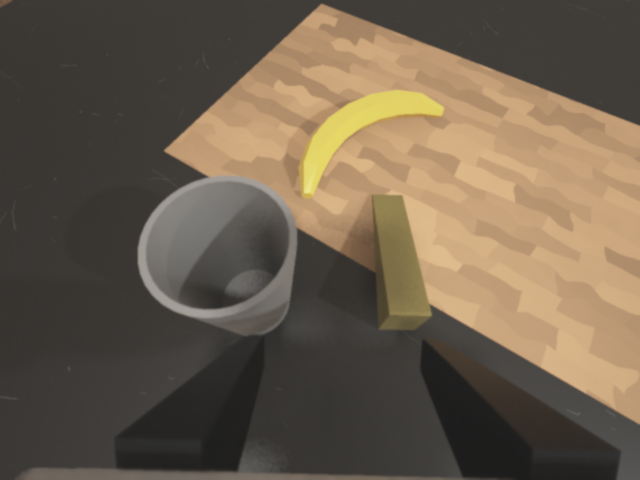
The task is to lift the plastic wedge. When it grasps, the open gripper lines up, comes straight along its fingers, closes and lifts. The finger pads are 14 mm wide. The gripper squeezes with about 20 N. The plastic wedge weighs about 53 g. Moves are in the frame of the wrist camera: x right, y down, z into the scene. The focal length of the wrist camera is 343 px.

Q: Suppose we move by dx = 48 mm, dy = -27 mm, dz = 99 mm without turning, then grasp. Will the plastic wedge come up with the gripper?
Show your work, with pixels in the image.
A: Open fingertips: [353, 268] and [446, 270]
Their height above the table: 10 mm
Way in: clear.
The fingers overlap it by 37 mm from their tips.
Width at the pads: 24 mm
Once gripped, the pads press on it head-on.
Weight: about 53 g
Center of mass: [396, 269]
The pads can hold that.
Answer: Yes.
